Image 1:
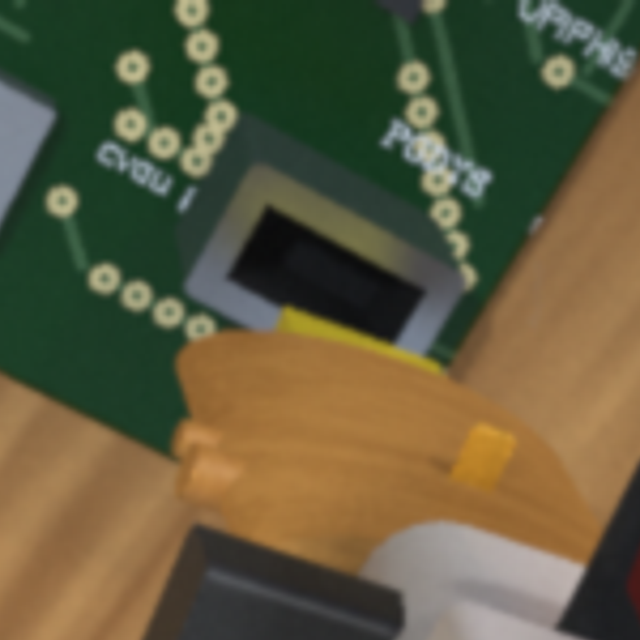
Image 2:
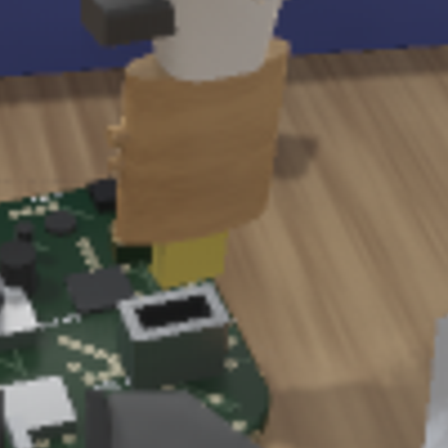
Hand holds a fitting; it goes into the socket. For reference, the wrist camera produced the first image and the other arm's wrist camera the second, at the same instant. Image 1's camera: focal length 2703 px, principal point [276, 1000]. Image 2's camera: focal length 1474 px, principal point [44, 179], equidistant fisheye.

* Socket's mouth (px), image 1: [326, 285]
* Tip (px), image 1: [347, 362]
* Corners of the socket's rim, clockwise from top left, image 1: [267, 203], [427, 291], [383, 363], [224, 278]
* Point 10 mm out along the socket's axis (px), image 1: [344, 340]
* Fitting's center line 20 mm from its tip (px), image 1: [409, 495]
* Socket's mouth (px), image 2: [173, 312]
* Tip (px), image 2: [186, 274]
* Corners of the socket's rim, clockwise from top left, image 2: [132, 308], [203, 293], [214, 316], [142, 330]
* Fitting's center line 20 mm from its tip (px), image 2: [198, 165]
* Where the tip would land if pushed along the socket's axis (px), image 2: [184, 316]
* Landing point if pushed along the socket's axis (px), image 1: [331, 314]
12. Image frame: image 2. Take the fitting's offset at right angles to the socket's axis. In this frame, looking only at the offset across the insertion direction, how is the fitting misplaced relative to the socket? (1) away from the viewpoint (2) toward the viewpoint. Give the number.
2
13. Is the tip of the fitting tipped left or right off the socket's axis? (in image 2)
Left
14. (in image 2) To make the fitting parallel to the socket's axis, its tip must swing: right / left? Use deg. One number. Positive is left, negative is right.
-3
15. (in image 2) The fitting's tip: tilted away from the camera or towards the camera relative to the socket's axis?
Towards
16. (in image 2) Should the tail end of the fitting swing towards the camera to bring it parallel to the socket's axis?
Yes
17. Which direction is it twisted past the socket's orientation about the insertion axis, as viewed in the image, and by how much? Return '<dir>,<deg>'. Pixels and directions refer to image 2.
counterclockwise,7
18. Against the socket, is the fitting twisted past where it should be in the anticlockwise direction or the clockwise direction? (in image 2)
anticlockwise
